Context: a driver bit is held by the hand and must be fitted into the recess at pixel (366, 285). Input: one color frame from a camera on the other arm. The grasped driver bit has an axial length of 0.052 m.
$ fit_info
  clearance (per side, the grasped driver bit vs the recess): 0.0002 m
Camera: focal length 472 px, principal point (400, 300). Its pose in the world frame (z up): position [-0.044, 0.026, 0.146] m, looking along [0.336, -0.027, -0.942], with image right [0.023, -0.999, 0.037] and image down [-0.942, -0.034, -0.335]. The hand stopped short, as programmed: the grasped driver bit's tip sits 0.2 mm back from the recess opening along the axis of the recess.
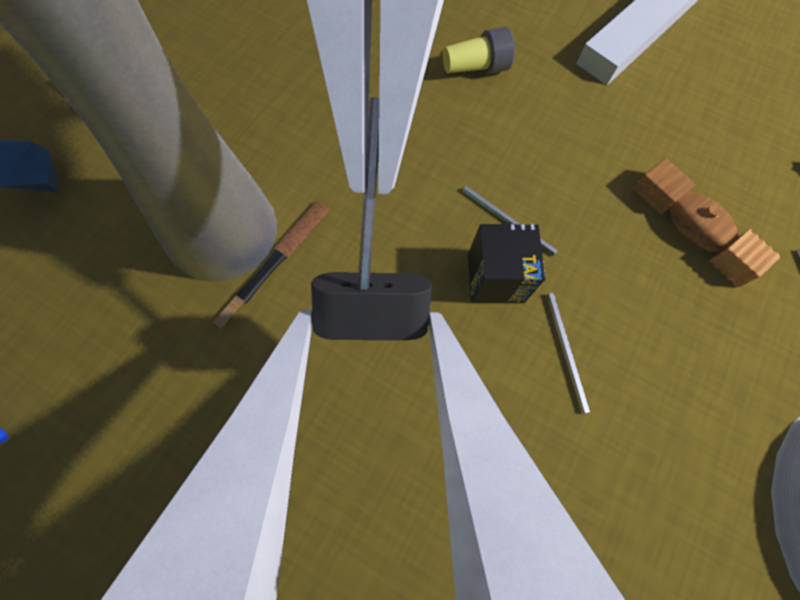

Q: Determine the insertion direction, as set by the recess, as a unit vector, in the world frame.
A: [-0.68, 0.01, -0.73]
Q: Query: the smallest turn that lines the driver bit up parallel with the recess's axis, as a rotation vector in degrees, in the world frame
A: [-2, 0, 2]
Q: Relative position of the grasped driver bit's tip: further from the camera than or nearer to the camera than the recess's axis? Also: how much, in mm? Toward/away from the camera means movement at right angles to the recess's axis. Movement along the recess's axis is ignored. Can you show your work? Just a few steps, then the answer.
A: Tip at (363, 288), recess at (366, 285)
Gap along the axis ≈ 0.2 mm
Pushed straight in, it lands at (363, 288)
Its miss has a component of 3.8 px nearer to the camera
Scale that way ≈ 1.49 px/mm
Offset = 3.8 / 1.49 = 2.6 mm
Answer: nearer, 2.6 mm
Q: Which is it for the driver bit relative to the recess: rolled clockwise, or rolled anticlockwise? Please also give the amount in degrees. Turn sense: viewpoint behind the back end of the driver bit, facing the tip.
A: Unclear from this view: somewhere between 2° clockwise and 39° anticlockwise. A closer look or another angle would help.
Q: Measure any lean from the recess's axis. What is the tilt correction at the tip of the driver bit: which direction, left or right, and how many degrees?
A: Right, 3°
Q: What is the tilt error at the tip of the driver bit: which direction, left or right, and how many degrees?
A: Left, 3°
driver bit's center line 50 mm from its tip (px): (376, 105)
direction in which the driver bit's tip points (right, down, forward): [-0.10, 0.88, 0.46]
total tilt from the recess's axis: 3°
